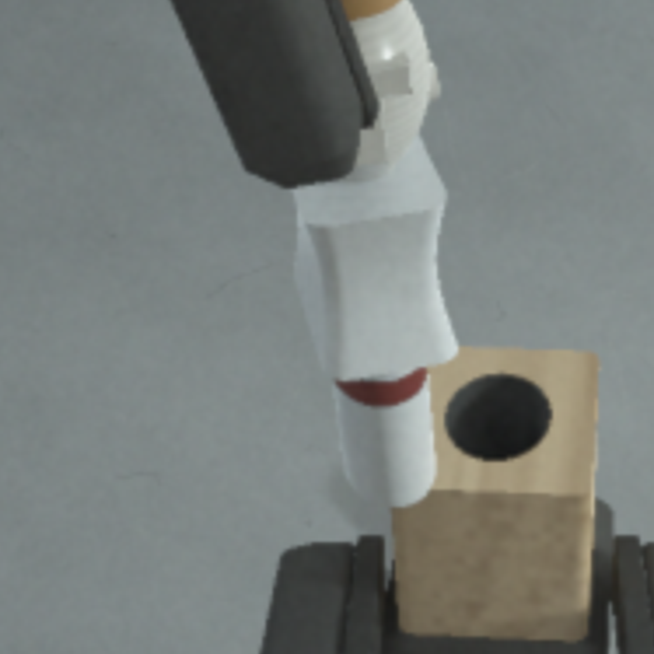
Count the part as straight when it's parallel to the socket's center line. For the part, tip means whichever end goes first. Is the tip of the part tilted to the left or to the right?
The tip is tilted to the right.
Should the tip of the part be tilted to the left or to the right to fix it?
The tip should be tilted to the left.
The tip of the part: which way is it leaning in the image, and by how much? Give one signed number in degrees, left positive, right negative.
-2°
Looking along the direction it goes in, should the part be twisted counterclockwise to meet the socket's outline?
No.
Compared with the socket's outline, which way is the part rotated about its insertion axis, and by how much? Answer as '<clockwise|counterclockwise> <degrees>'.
counterclockwise 19
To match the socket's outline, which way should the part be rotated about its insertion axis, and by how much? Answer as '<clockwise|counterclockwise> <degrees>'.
clockwise 19
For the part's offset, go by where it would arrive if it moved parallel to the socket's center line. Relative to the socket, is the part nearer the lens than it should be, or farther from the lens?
Nearer
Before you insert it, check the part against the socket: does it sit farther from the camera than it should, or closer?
Closer
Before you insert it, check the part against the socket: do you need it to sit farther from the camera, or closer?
Farther
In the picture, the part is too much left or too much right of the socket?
Too much left
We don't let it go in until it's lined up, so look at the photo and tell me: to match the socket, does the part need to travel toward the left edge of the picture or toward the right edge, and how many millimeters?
Toward the right edge, 6.9 mm
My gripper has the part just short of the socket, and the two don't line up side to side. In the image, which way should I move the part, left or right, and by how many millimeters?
Right, 6.9 mm
